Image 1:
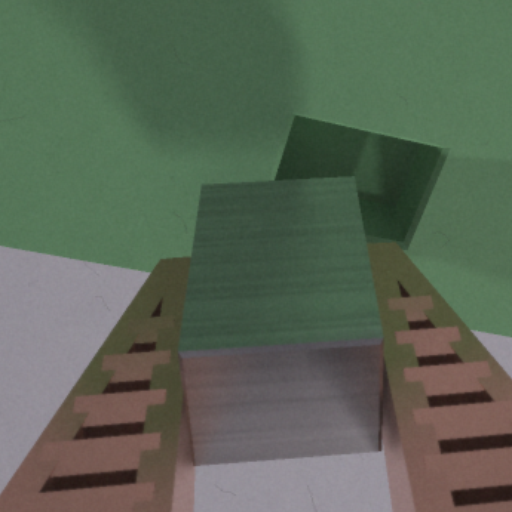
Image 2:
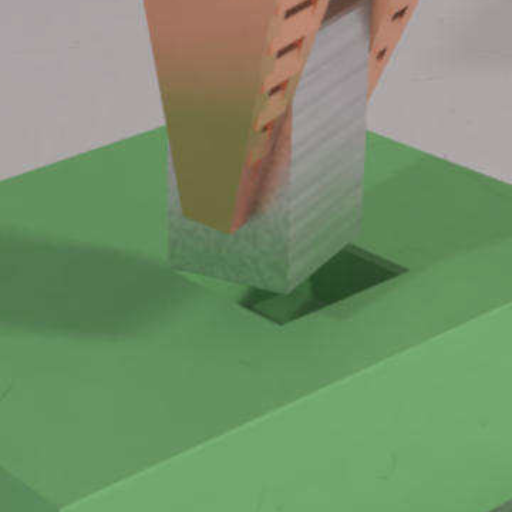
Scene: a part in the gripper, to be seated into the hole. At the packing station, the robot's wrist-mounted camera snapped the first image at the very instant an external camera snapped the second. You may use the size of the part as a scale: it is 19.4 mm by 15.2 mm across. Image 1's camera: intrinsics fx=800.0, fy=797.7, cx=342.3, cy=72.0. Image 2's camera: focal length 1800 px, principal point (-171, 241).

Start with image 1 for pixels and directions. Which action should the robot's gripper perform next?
Swing the part's back end 3° away from the camera, pivoting on its tip. Turn it 17° clockwise, as seen from its back end. Move the part 10.0 mm right and 0.9 mm toward the camera. Then guide it straight in.
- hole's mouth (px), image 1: (352, 184)
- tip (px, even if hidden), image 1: (280, 227)
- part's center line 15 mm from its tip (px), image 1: (282, 304)
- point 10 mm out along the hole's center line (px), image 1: (358, 230)
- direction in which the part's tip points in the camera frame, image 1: [-0.08, -0.41, 0.91]
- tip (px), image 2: (265, 252)
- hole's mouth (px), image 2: (290, 270)
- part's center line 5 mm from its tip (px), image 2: (266, 213)
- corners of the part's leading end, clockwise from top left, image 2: (173, 268), (247, 213), (356, 236), (285, 294)
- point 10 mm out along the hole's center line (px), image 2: (295, 197)
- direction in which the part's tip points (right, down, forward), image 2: [0.08, 0.91, 0.40]
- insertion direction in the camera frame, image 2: [0.05, 0.90, 0.44]
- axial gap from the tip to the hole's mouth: 7.1 mm
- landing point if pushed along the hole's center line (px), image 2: (262, 304)
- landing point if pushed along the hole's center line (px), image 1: (280, 195)
